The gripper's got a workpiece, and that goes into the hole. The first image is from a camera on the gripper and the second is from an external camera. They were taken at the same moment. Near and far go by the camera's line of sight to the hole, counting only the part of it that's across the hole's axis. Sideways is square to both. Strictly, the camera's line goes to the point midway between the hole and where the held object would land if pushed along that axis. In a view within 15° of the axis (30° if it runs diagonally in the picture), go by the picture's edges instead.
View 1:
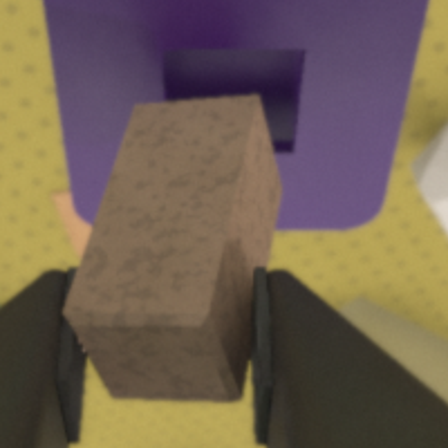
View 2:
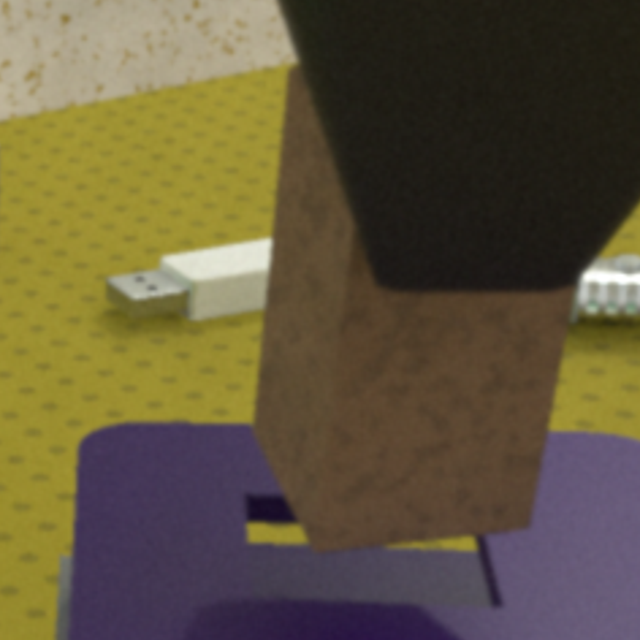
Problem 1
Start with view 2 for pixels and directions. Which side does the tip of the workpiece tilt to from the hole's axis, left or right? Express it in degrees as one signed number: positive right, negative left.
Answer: -2
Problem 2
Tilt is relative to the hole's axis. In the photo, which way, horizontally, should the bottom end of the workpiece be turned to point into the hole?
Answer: Right
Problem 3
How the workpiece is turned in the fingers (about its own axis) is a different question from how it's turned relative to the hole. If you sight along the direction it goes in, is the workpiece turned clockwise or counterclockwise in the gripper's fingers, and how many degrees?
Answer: Counterclockwise, 15 degrees
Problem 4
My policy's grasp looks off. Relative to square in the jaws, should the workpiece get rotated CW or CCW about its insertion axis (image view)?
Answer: CW
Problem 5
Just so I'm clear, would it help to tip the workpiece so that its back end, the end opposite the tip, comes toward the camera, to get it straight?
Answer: No
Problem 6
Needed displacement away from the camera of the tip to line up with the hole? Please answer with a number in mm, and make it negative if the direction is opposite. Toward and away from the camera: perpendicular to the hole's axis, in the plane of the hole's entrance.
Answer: 2.5
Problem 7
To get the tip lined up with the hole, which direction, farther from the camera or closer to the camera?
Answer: Farther
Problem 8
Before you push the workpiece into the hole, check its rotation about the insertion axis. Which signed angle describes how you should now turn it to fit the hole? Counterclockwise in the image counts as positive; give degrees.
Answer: -15°
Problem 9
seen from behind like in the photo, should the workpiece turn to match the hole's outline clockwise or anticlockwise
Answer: clockwise
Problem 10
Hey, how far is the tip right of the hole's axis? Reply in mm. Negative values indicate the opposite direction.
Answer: 0.8
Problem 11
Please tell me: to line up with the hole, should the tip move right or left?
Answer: Left
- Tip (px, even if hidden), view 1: [212, 142]
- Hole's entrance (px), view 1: [231, 104]
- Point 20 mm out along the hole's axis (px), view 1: [235, 218]
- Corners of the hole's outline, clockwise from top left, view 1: [161, 49], [305, 49], [294, 153], [165, 154]
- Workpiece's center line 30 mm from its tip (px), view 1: [161, 333]
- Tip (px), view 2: [384, 487]
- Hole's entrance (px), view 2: [367, 547]
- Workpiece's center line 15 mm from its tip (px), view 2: [407, 325]
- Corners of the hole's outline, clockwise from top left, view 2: [244, 494], [476, 501], [504, 607], [253, 597]
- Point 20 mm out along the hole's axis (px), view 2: [390, 314]
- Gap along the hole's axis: 6.7 mm
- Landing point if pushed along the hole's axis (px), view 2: [376, 563]
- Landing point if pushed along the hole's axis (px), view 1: [211, 107]
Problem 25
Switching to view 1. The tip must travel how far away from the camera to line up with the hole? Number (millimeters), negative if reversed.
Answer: -0.4
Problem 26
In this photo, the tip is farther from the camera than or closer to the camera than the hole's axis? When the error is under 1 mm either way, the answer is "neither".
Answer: neither
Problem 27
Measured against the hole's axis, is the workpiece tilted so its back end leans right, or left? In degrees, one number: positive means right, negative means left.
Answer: -11
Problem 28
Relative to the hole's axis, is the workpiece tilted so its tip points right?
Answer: Yes
